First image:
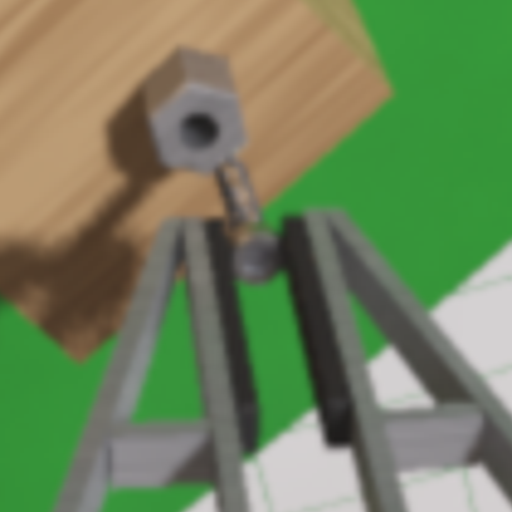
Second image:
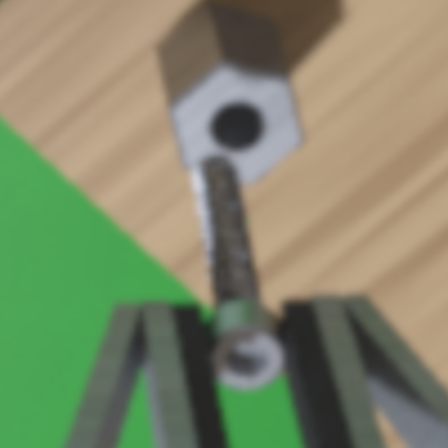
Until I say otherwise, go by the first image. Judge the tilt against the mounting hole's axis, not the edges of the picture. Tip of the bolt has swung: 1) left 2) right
1
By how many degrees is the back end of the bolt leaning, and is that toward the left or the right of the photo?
2°, toward the right.
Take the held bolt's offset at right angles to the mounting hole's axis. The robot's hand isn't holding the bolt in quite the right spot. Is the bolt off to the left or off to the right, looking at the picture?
It's off to the right.
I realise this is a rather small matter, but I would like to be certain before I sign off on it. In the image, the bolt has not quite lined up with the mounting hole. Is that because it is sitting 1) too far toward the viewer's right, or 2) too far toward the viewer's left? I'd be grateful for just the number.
1
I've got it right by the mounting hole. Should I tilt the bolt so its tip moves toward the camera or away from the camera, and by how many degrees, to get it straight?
Tip toward the camera, 4°
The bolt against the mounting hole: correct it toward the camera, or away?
toward the camera
